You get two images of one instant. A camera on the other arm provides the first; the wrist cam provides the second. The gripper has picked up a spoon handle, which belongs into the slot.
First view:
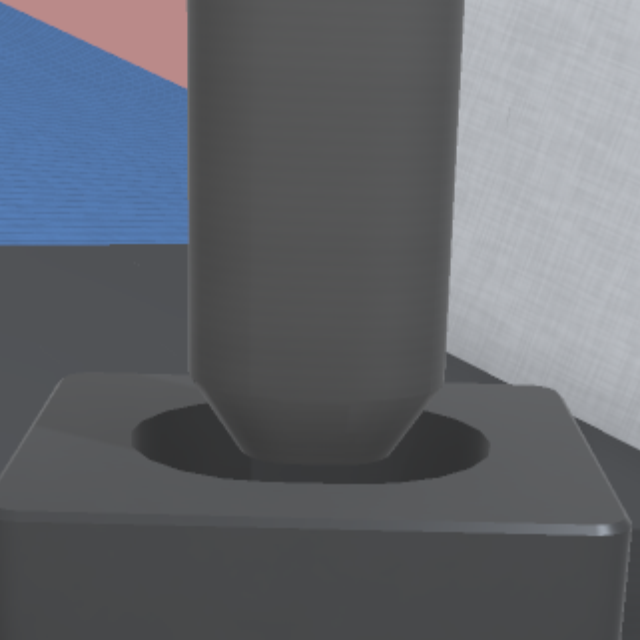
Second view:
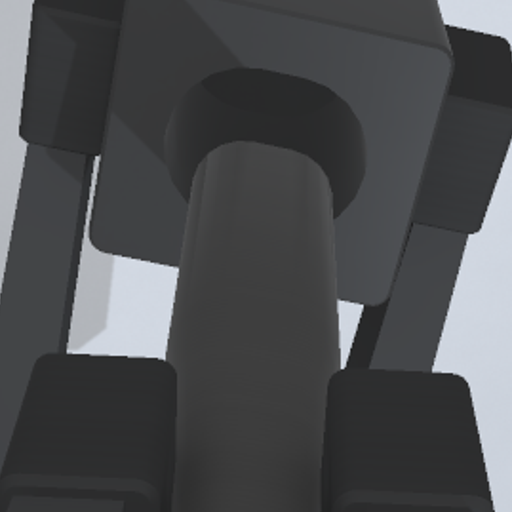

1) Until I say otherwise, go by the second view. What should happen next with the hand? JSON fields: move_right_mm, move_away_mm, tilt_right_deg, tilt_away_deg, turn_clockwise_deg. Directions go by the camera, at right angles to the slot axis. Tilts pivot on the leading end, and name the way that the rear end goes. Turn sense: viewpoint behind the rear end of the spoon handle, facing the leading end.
{"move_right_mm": 0.2, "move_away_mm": -2.6, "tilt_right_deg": 0, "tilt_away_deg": 0, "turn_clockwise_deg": 0}
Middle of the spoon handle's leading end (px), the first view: [315, 448]
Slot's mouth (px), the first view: [311, 438]
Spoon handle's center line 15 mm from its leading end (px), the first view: [322, 159]
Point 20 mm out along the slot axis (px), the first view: [319, 55]
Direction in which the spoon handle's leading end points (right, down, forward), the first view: [-0.04, 0.93, 0.36]
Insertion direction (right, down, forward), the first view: [-0.04, 0.93, 0.37]
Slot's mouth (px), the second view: [265, 153]
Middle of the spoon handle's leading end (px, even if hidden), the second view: [262, 179]
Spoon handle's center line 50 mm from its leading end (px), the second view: [249, 442]
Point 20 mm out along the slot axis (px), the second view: [261, 236]
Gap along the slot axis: 0.2 mm
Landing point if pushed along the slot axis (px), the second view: [262, 178]
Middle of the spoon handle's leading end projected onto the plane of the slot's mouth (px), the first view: [315, 451]
